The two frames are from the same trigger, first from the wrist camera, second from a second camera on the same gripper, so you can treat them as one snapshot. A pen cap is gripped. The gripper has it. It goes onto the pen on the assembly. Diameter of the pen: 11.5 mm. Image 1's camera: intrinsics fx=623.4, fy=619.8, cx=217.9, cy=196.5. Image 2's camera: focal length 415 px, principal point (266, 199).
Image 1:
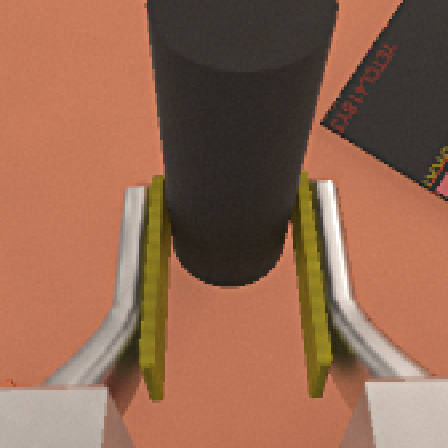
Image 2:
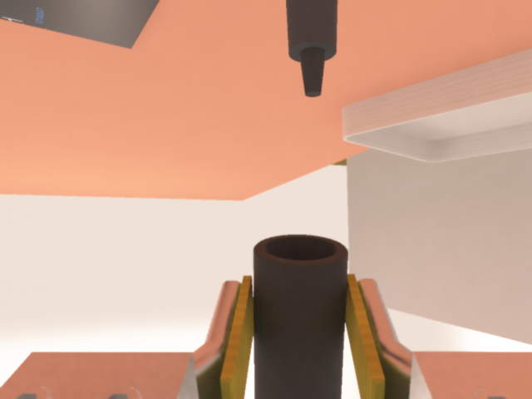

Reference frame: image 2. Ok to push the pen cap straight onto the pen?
Not yet. Tilt the pen cap's tail end 2° right and 18° toward the camera, pivoting on its leading end. Shift the pen cap 2.8 mm right and 14.1 mm away from the camera. Then slide it straight on.
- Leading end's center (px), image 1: (228, 236)
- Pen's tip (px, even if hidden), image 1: (209, 194)
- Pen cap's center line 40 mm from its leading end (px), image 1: (240, 30)
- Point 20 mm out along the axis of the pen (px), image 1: (206, 167)
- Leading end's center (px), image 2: (300, 247)
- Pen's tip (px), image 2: (313, 94)
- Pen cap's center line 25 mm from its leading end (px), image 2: (297, 376)
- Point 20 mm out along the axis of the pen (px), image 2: (314, 187)
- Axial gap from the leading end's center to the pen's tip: 32.3 mm
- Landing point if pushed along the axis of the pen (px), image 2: (298, 67)
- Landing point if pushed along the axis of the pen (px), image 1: (227, 263)
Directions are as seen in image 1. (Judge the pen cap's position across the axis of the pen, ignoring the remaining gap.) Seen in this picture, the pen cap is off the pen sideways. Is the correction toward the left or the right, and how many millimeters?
Toward the left, 3.5 mm
